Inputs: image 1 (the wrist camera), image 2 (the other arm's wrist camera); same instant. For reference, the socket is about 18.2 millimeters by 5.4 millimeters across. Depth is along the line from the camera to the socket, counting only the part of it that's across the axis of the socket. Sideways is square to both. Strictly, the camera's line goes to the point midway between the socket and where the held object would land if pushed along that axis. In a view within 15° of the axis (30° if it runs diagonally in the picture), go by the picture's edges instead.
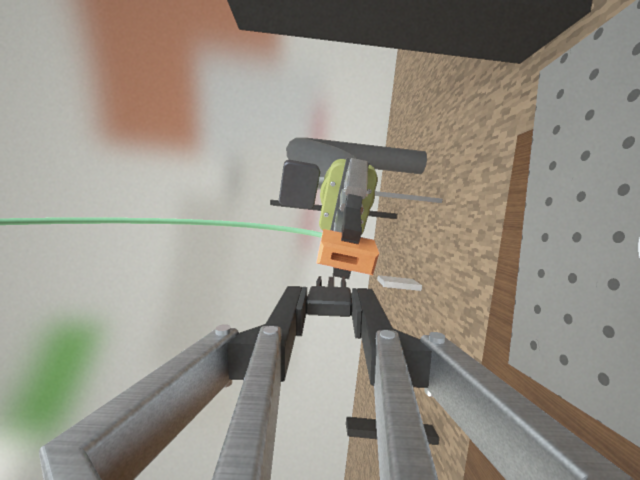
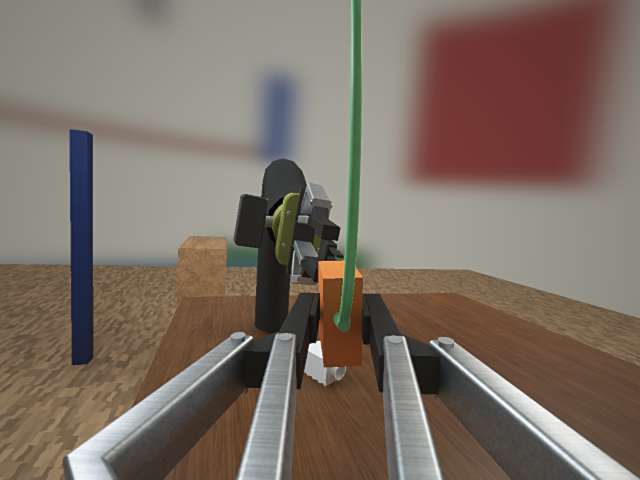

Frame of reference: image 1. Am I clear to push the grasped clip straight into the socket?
Not yet. Tilt the grasped clip's rear end 8 degrees away from the viewer, pivoting on its tip. Roll it 11 degrees clockwise, as seen from its rear end. Shift the grasped clip 0.8 cm to the right and 0.4 cm toward the viewer. Then slide it straight in.
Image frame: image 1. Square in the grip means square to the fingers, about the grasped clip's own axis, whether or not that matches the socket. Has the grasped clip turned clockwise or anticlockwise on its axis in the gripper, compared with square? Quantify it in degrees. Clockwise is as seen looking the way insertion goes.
0 degrees
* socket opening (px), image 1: (344, 258)
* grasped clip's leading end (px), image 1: (331, 279)
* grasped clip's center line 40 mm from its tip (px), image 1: (328, 306)
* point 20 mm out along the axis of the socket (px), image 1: (345, 270)
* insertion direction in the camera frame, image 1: [0.07, -0.30, 0.95]
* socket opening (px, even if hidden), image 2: (333, 292)
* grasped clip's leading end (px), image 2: (338, 267)
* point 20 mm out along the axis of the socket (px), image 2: (329, 281)
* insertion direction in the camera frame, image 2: [0.06, 0.16, -0.99]
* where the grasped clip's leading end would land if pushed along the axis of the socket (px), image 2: (344, 279)
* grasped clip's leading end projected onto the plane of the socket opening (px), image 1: (332, 264)
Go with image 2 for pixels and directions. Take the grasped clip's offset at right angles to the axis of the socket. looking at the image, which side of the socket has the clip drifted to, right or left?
right
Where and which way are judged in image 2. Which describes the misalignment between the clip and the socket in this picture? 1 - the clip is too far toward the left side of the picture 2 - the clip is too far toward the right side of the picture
2
